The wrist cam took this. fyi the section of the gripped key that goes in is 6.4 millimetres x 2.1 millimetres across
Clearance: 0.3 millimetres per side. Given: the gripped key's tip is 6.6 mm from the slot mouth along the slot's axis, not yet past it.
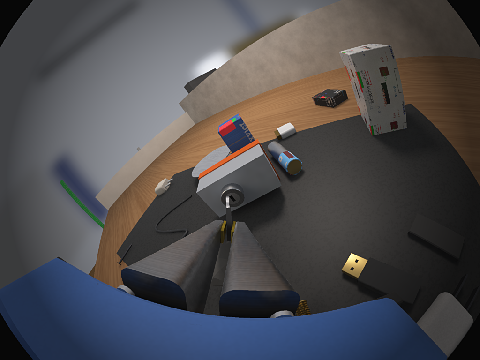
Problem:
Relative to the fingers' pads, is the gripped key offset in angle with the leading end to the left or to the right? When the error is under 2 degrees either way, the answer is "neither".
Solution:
Left

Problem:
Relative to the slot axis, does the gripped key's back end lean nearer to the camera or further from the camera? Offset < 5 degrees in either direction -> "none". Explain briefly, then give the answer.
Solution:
If it were straight, the gripped key would be seen about 37° from end-on
It's seen about 36° from end-on
Its back end leans 37 - 36 = 1° nearer to the camera, so its leading end points further from the camera
=> none

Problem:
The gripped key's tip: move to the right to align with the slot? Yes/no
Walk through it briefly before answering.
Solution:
Leading end at (227, 197), slot at (232, 198)
Gap along the axis ≈ 6.6 mm
Pushed straight in, it lands at (227, 192)
Its miss has a component of 5.1 px to the left
Scale that way ≈ 1.16 px/mm
Offset = 5.1 / 1.16 = 4.4 mm
=> Yes

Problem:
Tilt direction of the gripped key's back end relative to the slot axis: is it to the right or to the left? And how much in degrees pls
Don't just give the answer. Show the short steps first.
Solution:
Leading end at (227, 197)
30 mm back along its center line: (228, 223)
If it were straight, that would be at (227, 223)
The difference has a component of 1.2 px to the right
At about 1.47 px/mm, that's 1.2 / 1.47 = 0.8 mm
Its back end leans asin(0.8 / 30) = 2° that way, so its leading end points to the left
=> Right, 2 degrees

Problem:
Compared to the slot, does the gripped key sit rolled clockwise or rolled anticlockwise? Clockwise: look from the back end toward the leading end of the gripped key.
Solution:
Clockwise

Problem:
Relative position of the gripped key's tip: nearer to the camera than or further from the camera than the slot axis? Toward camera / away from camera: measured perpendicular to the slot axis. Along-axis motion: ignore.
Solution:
Nearer

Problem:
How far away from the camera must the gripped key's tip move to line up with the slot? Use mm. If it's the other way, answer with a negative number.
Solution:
6.7

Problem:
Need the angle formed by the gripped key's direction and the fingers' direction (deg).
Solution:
26 degrees
